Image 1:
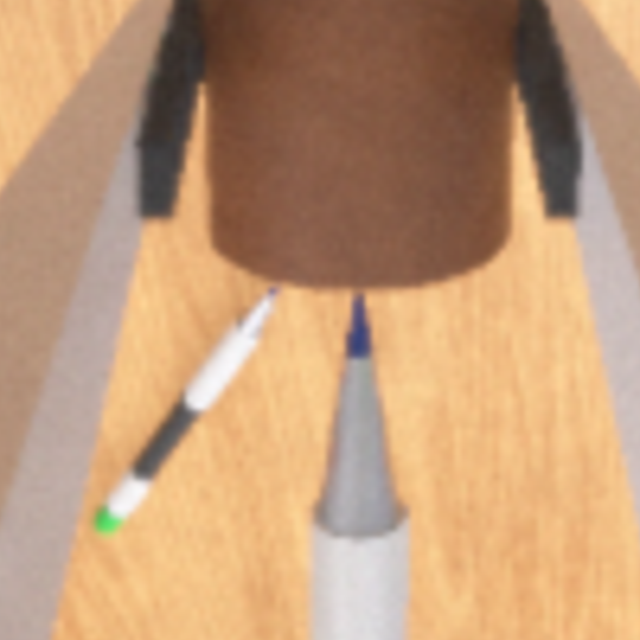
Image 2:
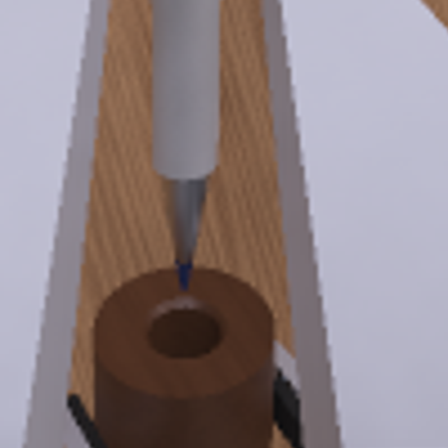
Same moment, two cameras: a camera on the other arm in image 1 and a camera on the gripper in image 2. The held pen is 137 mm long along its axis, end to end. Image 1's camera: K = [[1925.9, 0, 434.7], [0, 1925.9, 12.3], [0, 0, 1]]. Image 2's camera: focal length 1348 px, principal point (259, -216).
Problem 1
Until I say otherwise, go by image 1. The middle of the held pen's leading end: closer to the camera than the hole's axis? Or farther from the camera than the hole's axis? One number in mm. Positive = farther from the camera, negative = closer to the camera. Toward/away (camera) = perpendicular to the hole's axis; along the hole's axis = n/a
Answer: 0
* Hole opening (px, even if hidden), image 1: (359, 226)
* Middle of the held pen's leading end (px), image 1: (359, 295)
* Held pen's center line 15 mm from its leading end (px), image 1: (359, 456)
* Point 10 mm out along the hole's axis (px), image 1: (359, 337)
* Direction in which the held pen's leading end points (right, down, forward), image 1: [0.01, -0.95, -0.30]
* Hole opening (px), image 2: (184, 327)
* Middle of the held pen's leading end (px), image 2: (184, 288)
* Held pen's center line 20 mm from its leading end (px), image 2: (184, 162)
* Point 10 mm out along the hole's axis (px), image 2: (184, 267)
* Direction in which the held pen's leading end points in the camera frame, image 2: [-0.02, 0.94, 0.34]
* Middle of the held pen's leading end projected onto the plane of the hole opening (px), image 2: (183, 326)
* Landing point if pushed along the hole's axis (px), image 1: (359, 225)
